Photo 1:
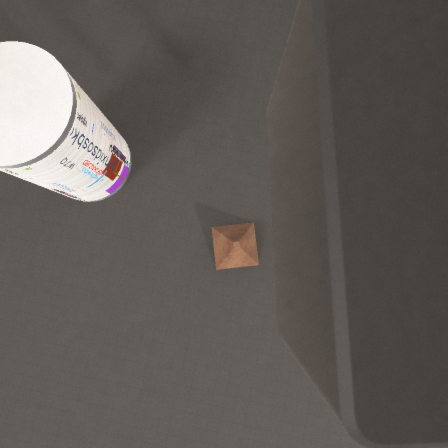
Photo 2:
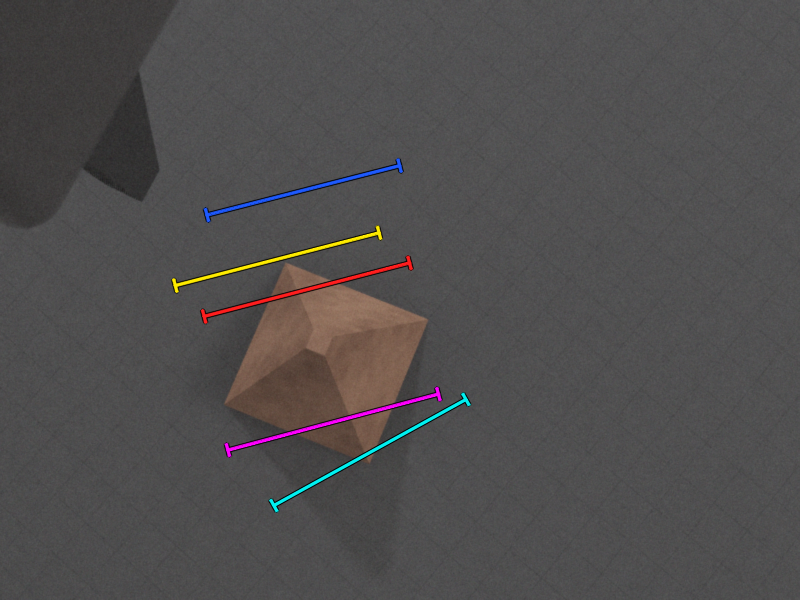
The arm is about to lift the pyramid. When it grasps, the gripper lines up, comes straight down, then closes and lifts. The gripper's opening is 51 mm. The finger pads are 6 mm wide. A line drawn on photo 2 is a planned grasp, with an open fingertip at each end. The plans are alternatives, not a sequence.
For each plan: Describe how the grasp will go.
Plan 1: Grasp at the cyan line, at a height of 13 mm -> The fingers miss it, and close on air.
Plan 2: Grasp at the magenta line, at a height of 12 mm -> It slips out as the fingers close.
